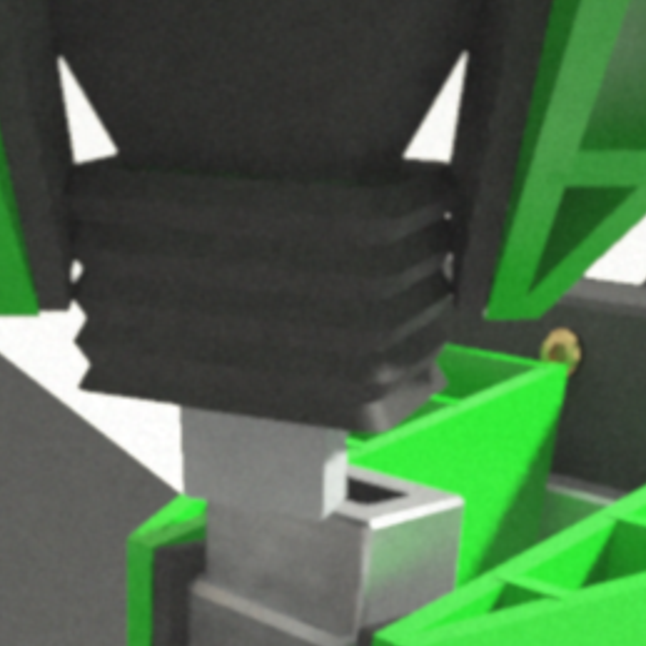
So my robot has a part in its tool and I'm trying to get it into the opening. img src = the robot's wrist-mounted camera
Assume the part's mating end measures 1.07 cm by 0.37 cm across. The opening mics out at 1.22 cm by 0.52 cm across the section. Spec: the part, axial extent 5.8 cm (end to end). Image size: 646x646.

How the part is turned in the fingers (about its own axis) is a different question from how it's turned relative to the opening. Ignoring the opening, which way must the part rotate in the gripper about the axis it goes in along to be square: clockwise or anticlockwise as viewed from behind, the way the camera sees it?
anticlockwise
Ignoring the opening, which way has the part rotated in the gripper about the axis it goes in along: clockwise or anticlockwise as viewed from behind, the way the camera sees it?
clockwise
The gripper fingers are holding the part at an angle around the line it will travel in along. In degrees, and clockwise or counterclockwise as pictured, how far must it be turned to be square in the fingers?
26 degrees, counterclockwise
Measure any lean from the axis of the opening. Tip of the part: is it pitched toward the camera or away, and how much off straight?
Away, 4°
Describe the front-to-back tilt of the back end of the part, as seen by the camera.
Leaning toward the camera
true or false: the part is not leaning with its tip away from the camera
false
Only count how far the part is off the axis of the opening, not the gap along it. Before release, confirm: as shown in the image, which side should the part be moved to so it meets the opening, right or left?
Right
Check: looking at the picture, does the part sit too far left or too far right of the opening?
Too far left
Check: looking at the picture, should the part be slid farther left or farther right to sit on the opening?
Farther right
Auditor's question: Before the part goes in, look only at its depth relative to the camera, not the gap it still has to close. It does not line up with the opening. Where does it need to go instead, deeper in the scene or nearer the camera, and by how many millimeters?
Deeper in the scene, 11.3 mm
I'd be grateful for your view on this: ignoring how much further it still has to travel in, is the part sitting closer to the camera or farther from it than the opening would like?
closer
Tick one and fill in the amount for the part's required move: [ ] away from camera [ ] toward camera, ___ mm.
Away from camera, 11.3 mm
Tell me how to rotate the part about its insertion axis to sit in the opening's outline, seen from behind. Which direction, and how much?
Clockwise, 22 degrees
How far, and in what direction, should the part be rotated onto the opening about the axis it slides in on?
22 degrees clockwise
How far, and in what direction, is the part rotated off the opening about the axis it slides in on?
22 degrees counterclockwise
